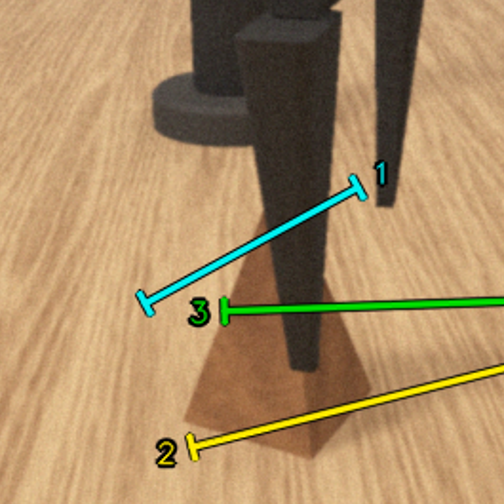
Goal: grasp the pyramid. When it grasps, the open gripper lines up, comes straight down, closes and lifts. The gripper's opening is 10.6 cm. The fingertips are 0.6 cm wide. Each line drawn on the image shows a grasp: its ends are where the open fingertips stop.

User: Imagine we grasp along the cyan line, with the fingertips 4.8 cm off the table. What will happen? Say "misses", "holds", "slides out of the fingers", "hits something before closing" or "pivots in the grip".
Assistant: misses
